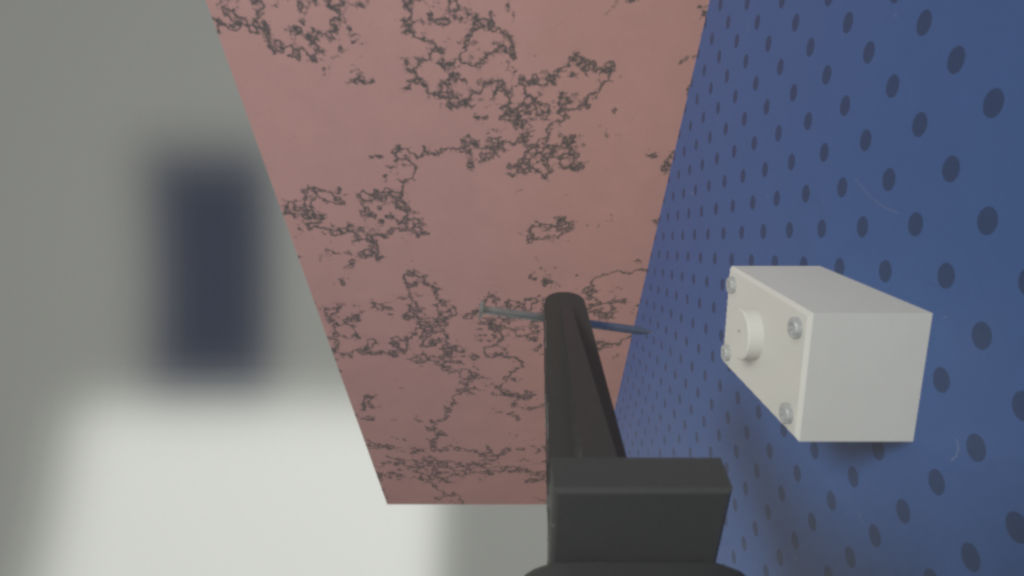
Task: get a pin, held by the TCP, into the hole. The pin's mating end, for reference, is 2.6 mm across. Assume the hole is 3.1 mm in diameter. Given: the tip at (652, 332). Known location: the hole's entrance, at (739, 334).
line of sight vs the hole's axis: 70.7°
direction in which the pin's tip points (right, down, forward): [0.99, 0.13, 0.08]
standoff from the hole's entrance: 2.69 cm
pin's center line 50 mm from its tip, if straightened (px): (488, 332)
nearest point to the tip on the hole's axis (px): (651, 334)
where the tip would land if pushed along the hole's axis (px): (740, 332)

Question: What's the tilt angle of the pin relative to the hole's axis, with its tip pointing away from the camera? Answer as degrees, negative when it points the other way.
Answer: +4.9

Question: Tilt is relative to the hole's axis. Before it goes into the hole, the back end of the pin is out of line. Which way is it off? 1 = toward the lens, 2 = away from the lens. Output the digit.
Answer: 1

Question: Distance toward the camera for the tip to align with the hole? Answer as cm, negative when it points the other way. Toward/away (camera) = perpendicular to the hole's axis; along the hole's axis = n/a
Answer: -0.13

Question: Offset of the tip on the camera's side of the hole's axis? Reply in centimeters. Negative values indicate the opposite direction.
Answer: +0.13

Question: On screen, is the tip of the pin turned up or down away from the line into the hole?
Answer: down

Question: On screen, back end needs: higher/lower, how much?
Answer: Lower, 7.4°

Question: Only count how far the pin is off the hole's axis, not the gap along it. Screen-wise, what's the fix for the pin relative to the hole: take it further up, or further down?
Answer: Take it further down on the screen.

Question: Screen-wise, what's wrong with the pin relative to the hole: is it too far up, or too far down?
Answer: It's too far up on the screen.
